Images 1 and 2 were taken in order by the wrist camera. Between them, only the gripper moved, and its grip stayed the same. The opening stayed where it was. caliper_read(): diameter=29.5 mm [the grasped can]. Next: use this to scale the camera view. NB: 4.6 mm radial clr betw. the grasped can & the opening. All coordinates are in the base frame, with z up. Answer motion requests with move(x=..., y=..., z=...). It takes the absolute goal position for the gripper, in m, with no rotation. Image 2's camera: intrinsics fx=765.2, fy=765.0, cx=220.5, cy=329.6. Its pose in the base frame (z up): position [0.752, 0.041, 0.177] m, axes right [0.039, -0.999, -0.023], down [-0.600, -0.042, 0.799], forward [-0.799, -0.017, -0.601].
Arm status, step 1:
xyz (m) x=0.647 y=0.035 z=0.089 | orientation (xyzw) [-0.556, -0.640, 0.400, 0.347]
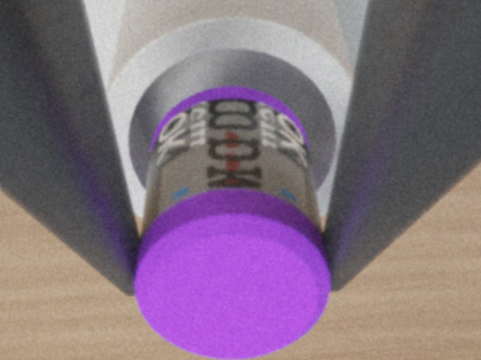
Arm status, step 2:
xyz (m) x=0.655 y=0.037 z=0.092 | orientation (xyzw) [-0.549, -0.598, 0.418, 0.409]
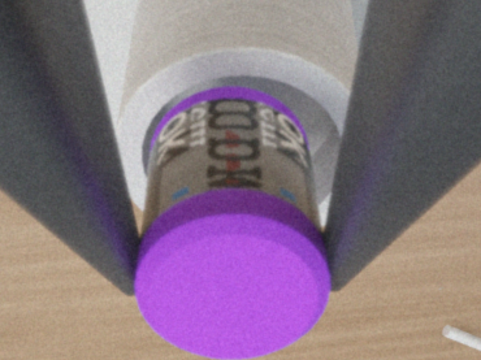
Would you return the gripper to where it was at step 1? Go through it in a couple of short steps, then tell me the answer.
Now at x=0.655 y=0.037 z=0.092
Move by x=-0.008 y=-0.002 z=-0.003
x: 0.655 - 0.008 = 0.647
y: 0.037 - 0.002 = 0.035
z: 0.092 - 0.003 = 0.089
Answer: move(x=0.647, y=0.035, z=0.089)

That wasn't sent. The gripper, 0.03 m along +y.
move(x=0.655, y=0.067, z=0.092)
